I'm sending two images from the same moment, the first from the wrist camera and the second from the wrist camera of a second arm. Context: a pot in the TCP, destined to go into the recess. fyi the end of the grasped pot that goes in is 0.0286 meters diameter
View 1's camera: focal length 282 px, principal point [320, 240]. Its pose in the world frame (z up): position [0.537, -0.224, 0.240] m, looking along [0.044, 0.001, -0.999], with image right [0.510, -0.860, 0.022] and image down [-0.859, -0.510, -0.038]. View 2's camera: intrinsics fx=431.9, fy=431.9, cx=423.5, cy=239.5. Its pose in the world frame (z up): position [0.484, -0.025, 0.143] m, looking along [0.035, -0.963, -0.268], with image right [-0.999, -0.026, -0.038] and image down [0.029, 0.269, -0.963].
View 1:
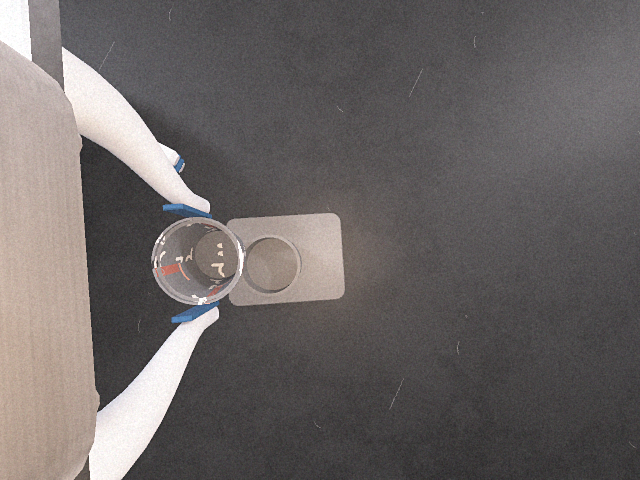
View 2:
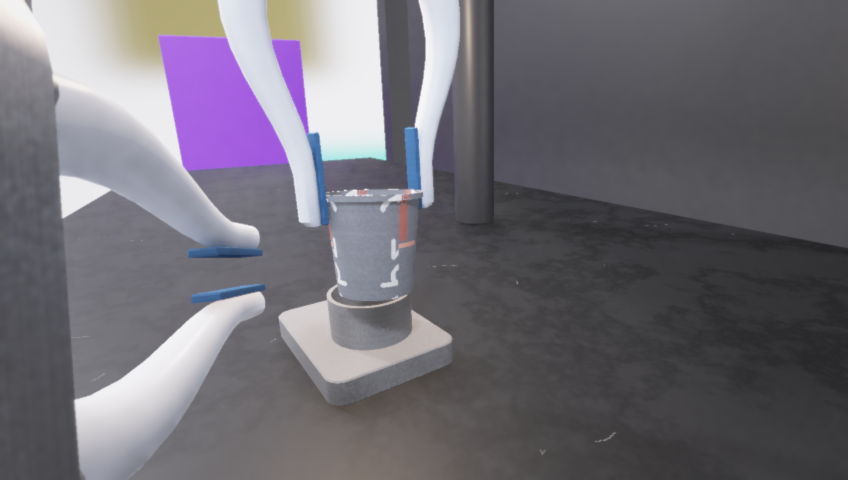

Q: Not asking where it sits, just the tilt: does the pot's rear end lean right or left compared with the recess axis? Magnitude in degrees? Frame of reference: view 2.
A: Right, 2°

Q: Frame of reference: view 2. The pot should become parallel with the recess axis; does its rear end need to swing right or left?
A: Left

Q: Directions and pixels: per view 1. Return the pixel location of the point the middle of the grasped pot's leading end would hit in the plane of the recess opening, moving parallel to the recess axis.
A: [226, 254]

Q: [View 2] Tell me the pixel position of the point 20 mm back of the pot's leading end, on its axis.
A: [374, 238]

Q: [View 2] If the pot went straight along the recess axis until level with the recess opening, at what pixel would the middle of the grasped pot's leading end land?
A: [378, 315]

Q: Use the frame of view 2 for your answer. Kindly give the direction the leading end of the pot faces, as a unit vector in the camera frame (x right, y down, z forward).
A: [0.02, 0.98, 0.17]

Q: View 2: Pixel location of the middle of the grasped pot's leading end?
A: [376, 289]

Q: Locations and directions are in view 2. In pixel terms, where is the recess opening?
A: [369, 290]

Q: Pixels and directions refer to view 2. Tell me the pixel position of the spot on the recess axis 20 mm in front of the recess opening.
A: [365, 248]

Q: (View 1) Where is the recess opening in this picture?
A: [269, 265]

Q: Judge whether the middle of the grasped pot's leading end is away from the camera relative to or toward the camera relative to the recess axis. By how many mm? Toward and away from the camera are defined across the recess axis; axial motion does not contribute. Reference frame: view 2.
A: Toward, 26.5 mm

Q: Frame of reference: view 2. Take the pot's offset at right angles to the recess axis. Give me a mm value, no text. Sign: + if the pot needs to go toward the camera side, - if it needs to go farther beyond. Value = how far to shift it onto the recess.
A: -26.5

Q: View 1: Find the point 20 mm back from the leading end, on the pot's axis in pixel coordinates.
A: [209, 257]

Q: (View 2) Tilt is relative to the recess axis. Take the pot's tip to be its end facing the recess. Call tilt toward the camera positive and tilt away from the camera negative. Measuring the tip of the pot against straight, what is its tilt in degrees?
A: +5°

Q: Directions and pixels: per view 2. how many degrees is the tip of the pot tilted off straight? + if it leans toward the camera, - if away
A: +5°

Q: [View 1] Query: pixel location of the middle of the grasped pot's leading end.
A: [220, 254]

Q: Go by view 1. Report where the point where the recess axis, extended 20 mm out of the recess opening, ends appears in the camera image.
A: [263, 267]

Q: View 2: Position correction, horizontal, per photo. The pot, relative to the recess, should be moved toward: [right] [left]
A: Left

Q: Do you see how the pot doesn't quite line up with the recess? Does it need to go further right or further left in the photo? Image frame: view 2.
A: It needs to go further left.

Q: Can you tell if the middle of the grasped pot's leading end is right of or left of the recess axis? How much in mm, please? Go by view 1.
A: Left, 25.8 mm

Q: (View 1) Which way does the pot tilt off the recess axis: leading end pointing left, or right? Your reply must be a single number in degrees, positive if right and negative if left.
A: -4

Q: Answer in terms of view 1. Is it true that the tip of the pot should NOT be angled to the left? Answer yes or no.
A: yes
